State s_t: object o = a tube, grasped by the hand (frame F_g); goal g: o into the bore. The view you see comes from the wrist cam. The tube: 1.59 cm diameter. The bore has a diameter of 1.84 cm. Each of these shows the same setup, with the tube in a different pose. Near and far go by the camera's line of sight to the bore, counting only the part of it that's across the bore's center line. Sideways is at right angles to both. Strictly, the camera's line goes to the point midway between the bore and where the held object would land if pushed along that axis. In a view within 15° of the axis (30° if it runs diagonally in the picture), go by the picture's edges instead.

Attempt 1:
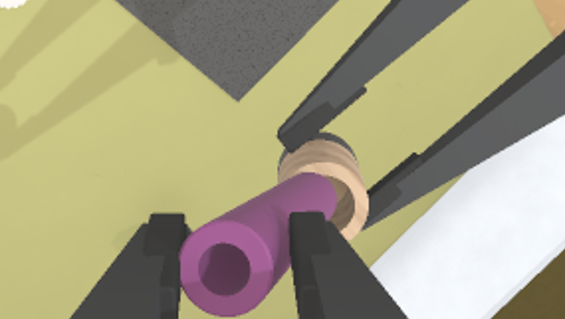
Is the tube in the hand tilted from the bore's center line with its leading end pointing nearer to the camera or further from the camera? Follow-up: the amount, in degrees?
Further, 13°

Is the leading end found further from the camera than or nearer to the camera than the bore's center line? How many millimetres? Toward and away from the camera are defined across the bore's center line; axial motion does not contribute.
Nearer, 3.1 mm

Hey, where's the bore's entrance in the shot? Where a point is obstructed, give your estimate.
[322, 206]

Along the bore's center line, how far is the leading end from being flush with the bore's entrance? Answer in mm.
2.2 mm

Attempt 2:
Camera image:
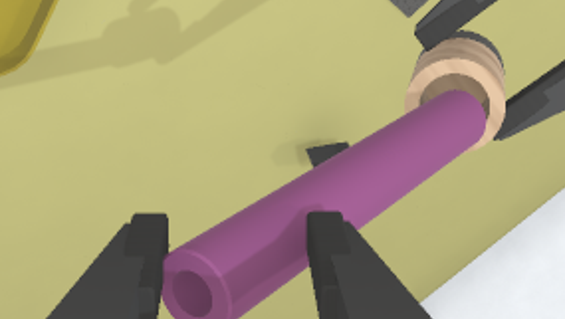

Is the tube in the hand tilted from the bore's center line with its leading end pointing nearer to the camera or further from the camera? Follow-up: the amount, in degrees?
Nearer, 2°

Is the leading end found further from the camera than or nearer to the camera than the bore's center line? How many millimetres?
Further, 2.2 mm

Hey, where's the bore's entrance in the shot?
[454, 107]

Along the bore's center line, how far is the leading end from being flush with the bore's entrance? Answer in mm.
3.0 mm

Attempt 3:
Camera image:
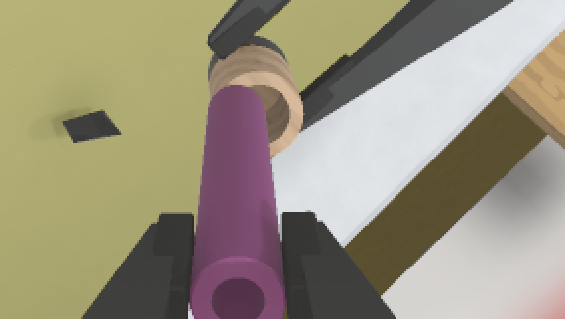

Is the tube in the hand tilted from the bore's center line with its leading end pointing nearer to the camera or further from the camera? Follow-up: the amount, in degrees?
Further, 5°

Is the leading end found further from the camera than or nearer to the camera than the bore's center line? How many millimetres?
Nearer, 3.7 mm

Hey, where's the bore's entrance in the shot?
[258, 115]

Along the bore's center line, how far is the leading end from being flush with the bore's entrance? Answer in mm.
3.8 mm

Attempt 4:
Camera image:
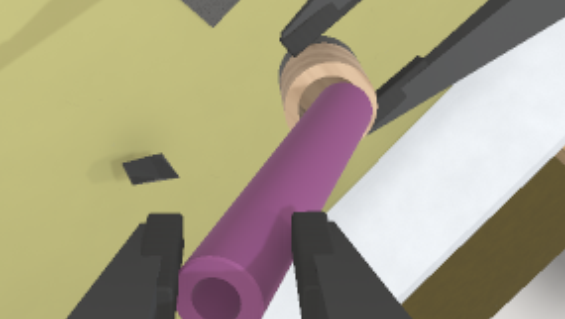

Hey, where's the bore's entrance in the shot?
[330, 107]

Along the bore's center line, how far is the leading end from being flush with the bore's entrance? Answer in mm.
5.3 mm

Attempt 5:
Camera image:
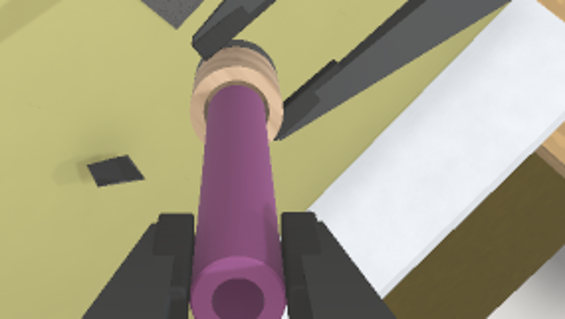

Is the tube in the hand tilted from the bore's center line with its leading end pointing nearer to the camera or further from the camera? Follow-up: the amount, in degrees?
0°

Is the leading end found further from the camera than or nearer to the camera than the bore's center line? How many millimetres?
0.0 mm

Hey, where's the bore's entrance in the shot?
[236, 112]

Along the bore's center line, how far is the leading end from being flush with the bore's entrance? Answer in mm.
0.2 mm

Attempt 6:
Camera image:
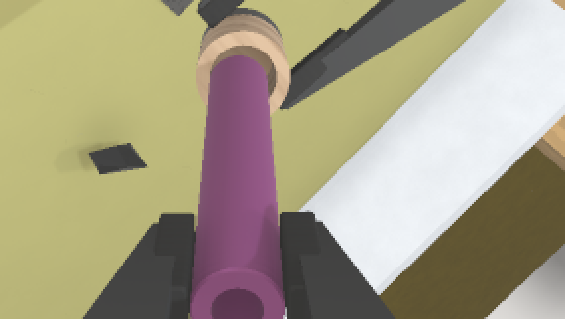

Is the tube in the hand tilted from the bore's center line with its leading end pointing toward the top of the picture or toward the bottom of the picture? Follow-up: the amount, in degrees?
Up, 5°

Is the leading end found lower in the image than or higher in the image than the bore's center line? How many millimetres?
Lower, 1.2 mm

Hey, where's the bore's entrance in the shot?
[243, 78]

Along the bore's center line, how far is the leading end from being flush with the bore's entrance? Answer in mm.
Hard to tell when looking along the axis: probably 0 to 11 mm. A look from the side would settle it.

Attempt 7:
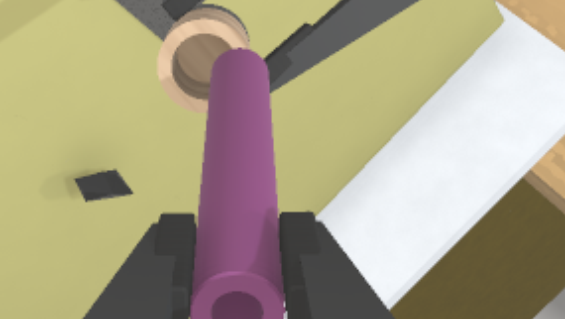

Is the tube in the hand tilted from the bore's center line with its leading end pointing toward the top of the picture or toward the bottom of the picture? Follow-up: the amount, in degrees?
Up, 10°

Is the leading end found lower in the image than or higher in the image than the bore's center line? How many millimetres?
Lower, 2.2 mm

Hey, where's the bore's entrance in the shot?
[204, 66]

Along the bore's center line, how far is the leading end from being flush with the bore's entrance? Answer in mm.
Hard to tell when looking along the axis: probably 0 to 11 mm. A look from the side would settle it.
